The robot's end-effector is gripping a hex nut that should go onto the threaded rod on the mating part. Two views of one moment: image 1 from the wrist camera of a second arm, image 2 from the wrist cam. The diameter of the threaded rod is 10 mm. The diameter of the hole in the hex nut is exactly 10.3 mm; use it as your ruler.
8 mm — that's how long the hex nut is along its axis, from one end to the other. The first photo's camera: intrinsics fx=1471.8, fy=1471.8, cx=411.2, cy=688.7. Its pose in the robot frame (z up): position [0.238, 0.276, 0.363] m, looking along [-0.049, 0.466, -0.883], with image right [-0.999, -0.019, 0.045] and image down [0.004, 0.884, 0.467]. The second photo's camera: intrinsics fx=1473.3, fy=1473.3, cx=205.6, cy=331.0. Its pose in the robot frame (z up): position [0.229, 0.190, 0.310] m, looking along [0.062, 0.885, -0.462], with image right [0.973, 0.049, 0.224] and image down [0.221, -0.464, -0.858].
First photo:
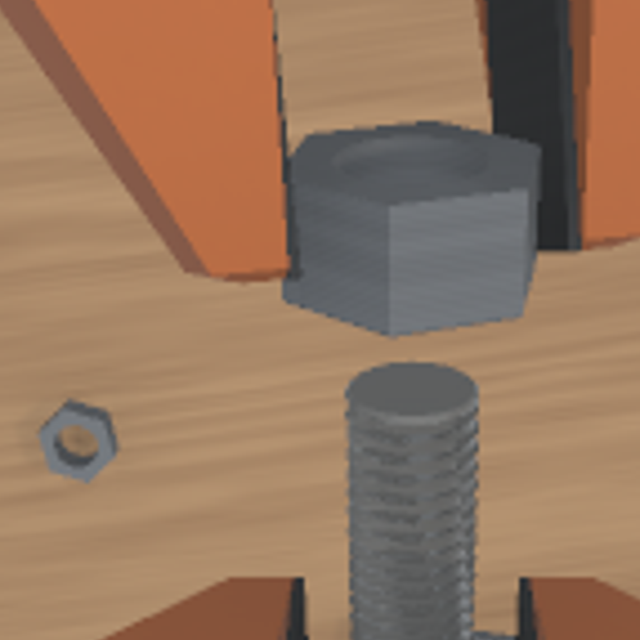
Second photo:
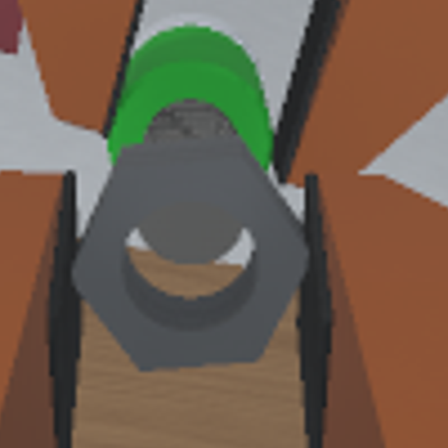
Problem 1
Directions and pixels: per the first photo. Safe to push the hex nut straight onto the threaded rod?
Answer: Yes. It's lined up and straight, so guide it straight on.
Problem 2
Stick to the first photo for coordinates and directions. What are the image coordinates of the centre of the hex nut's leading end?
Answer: (412, 286)
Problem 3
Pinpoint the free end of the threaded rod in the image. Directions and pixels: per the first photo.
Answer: (412, 387)
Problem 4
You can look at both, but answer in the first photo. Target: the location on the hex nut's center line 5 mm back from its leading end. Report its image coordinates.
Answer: (412, 213)
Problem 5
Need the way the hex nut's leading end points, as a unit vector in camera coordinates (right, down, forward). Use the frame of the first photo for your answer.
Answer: [0.00, 0.80, 0.59]
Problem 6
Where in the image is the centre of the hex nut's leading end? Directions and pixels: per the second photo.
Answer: (190, 236)
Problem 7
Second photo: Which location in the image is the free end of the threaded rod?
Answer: (190, 212)
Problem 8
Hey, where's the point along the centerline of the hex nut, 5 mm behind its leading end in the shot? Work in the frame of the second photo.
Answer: (190, 254)
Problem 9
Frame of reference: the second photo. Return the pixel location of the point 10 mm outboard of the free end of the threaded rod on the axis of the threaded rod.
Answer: (190, 245)
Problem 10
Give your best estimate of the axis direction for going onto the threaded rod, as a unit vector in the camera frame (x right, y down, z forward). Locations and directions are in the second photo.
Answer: [-0.01, -0.33, 0.94]
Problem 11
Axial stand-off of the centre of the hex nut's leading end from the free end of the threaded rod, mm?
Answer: 7.5 mm
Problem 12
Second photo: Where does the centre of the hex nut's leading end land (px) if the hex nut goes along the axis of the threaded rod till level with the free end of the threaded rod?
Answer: (190, 212)
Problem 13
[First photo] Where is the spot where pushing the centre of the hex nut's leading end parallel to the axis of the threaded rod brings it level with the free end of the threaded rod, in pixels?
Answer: (412, 387)
